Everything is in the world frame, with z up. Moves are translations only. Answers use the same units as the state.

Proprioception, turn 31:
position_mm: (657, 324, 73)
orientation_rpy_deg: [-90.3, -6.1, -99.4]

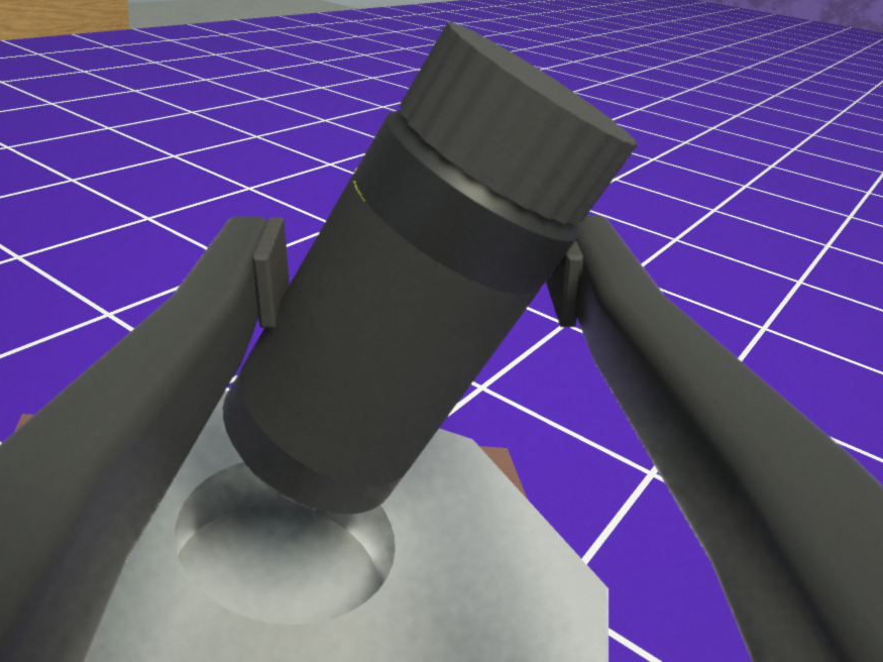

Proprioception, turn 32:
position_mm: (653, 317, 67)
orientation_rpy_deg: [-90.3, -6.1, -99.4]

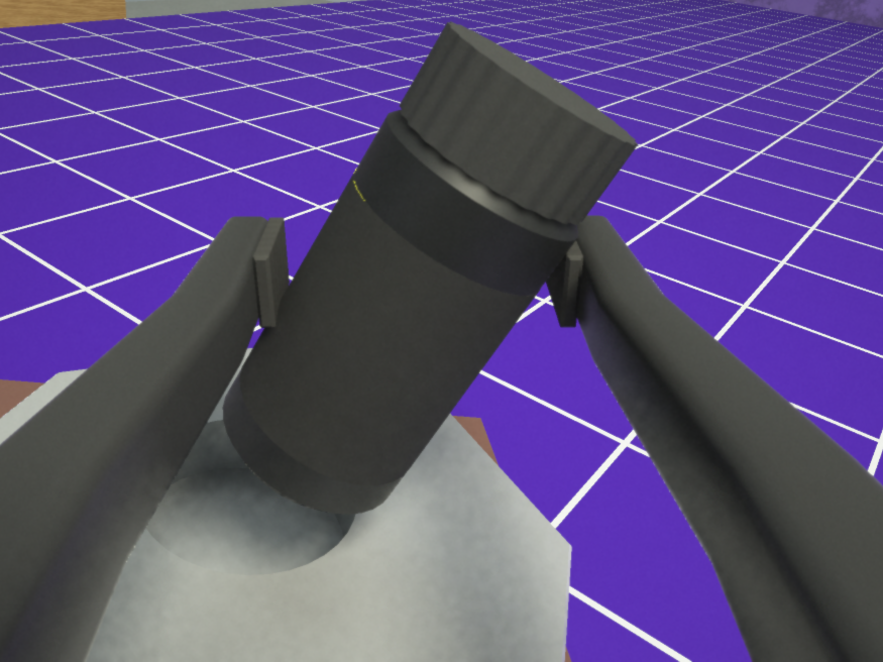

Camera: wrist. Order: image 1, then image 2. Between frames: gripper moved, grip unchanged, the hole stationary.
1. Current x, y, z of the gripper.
(653, 317, 67)
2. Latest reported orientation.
[-90.3, -6.1, -99.4]
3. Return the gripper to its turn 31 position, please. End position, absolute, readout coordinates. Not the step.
(657, 324, 73)
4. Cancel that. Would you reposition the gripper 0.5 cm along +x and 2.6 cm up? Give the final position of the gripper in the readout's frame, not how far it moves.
(658, 317, 93)
